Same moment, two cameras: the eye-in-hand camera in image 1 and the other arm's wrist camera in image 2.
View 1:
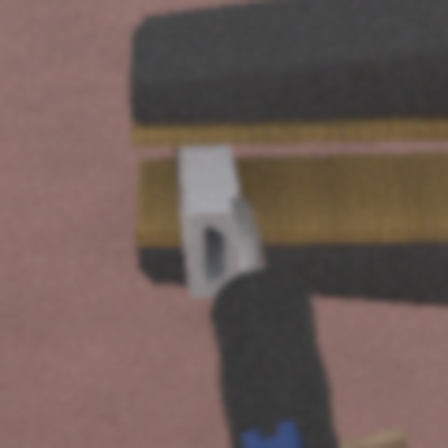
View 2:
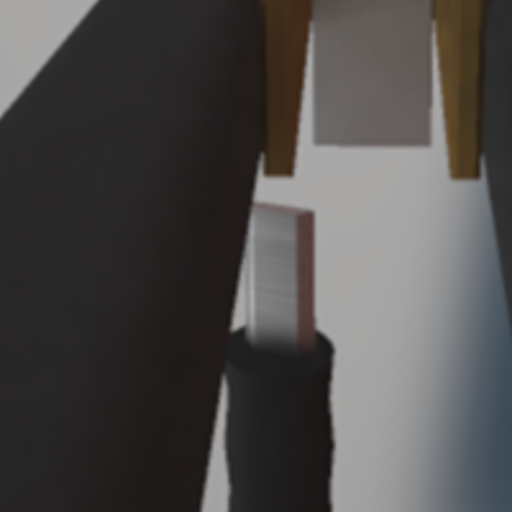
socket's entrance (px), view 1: [215, 255]
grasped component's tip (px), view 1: [246, 220]
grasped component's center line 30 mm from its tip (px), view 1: [280, 424]
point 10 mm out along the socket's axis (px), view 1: [223, 313]
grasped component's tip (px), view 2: [276, 208]
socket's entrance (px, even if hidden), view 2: [371, 134]
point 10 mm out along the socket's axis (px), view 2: [371, 227]
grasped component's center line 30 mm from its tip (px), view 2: [279, 476]
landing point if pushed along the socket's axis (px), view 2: [275, 145]
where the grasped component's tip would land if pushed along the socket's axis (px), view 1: [240, 183]

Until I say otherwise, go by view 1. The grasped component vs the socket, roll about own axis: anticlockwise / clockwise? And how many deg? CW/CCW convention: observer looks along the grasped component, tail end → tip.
anticlockwise, 16°

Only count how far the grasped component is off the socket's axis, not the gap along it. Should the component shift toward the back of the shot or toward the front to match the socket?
Toward the back

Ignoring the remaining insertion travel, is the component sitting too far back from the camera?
No.

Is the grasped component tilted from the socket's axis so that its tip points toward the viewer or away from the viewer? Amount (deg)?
0°

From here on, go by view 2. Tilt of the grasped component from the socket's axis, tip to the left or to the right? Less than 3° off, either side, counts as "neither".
neither

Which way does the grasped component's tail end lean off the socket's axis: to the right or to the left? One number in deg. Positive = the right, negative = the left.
0

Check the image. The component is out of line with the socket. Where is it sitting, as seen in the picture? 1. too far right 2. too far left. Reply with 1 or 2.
2
